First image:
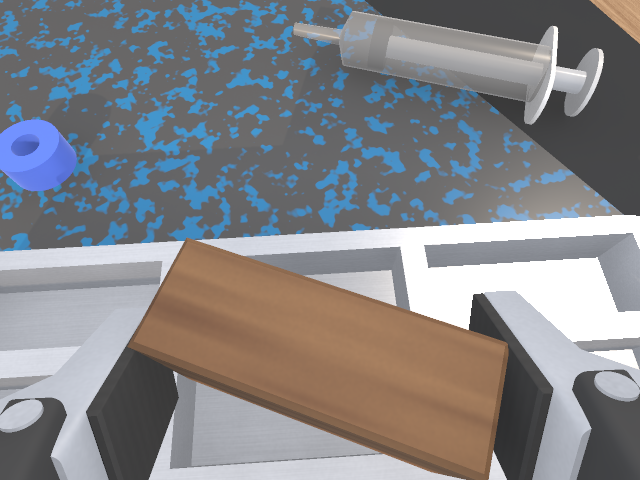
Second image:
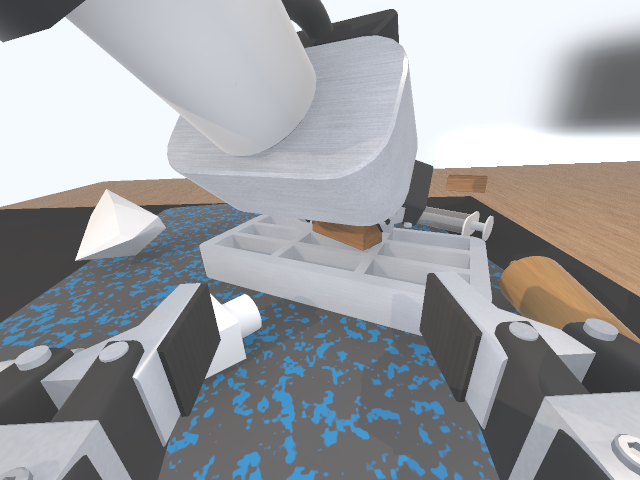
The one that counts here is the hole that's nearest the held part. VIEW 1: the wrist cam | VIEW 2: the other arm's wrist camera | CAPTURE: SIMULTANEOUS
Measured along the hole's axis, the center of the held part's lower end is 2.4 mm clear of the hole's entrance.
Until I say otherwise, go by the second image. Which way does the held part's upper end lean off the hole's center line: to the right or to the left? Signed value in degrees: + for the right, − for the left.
0
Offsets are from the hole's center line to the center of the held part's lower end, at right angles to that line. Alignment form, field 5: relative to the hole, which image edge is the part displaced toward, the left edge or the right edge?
Right edge
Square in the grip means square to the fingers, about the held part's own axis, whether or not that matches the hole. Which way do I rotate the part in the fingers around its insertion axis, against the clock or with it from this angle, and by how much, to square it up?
Against the clock, 22°
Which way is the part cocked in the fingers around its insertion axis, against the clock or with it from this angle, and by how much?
With the clock, 22°
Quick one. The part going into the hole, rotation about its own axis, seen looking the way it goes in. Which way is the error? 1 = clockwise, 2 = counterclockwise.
1
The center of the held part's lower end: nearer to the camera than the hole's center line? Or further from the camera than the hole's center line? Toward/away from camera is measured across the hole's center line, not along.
Further
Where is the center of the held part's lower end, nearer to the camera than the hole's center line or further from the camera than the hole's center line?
Further
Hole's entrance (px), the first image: [299, 407]
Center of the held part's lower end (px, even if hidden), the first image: [320, 378]
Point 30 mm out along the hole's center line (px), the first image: [290, 390]
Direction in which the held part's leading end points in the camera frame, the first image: [0.01, 0.44, 0.90]
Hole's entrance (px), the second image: [336, 241]
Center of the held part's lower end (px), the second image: [344, 237]
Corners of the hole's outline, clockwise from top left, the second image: [297, 241], [310, 232], [376, 241], [367, 253]
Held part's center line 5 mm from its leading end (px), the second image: [344, 230]
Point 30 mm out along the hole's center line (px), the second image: [335, 203]
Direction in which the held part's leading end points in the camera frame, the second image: [0.06, 0.92, 0.39]
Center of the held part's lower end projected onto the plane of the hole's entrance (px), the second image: [345, 239]
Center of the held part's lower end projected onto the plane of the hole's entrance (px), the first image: [320, 380]
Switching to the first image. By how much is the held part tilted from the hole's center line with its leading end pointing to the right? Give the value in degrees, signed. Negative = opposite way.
0
